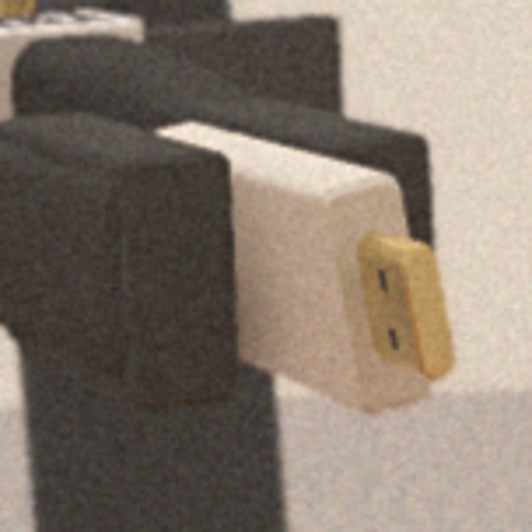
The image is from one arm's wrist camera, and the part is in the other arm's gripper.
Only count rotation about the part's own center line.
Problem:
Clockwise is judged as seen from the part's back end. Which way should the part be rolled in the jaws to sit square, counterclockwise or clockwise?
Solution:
counterclockwise
